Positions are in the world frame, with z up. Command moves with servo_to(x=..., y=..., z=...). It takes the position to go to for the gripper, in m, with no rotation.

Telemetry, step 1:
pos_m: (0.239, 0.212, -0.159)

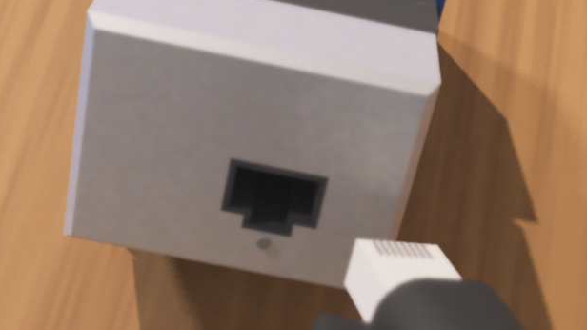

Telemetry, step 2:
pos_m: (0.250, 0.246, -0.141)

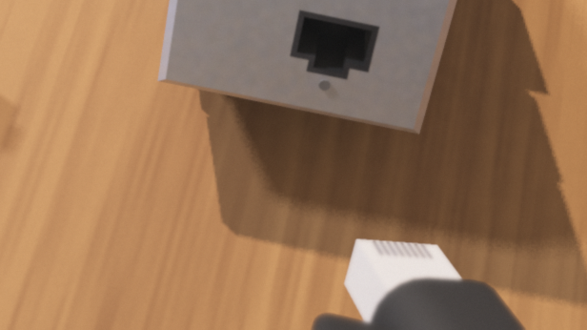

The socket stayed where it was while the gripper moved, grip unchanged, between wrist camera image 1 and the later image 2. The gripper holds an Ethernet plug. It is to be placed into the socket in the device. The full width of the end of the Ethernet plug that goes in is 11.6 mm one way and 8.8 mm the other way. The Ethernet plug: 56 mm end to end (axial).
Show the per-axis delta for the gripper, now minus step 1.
(0.011, 0.034, 0.018)
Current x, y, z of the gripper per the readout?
(0.250, 0.246, -0.141)
